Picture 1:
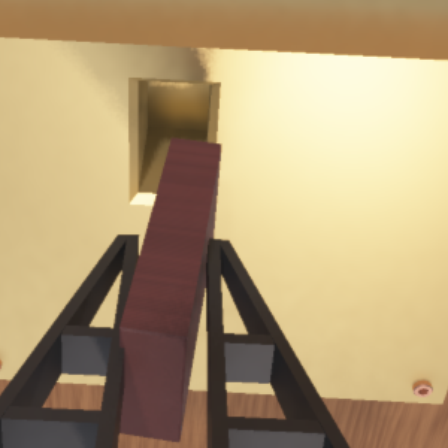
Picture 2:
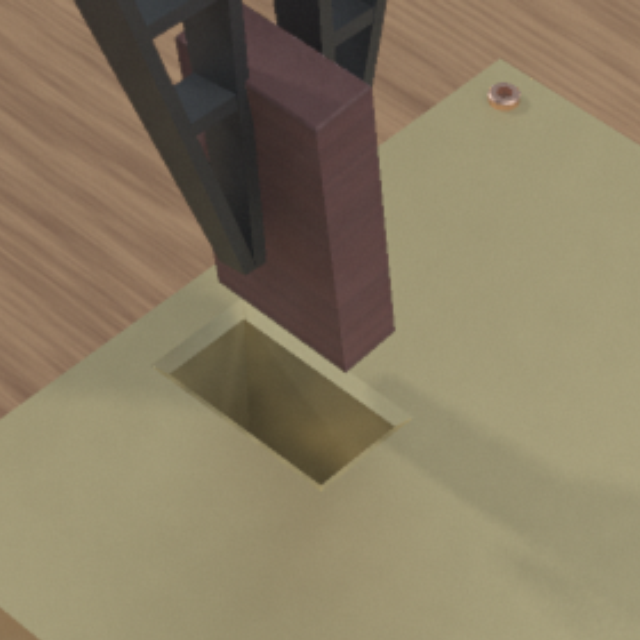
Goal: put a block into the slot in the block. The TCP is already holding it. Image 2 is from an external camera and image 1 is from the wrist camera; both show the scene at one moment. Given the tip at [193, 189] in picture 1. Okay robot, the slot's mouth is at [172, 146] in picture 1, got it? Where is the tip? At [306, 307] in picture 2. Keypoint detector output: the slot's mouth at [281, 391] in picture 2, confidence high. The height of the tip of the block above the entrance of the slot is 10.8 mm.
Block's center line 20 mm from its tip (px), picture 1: [174, 280]
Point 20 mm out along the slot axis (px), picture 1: [164, 226]
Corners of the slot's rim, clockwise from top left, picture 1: [137, 85], [211, 89], [204, 201], [137, 198]
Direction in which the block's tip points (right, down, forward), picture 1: [0.14, -0.53, 0.84]
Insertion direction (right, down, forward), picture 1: [0.04, -0.54, 0.84]
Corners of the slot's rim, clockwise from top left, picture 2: [168, 365], [243, 309], [395, 417], [320, 477]
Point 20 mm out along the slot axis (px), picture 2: [277, 266]
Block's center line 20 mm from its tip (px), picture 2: [289, 184]
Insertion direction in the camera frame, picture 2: [-0.03, 0.61, 0.79]
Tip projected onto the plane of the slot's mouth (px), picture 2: [307, 373]
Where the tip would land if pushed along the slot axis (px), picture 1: [196, 149]
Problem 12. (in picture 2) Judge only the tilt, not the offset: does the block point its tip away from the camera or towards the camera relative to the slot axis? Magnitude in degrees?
4° away
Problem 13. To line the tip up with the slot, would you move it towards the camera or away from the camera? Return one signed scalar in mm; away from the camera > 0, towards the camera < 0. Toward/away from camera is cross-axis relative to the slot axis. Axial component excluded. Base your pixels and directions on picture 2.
-2.6
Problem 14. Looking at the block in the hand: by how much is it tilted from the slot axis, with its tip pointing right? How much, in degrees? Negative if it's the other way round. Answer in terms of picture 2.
4
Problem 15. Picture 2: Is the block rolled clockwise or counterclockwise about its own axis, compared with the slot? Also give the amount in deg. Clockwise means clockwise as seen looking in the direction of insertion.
1° clockwise
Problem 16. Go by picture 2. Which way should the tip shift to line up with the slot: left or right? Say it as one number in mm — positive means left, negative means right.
3.1
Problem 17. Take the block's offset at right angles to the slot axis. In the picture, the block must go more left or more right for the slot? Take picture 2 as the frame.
More left
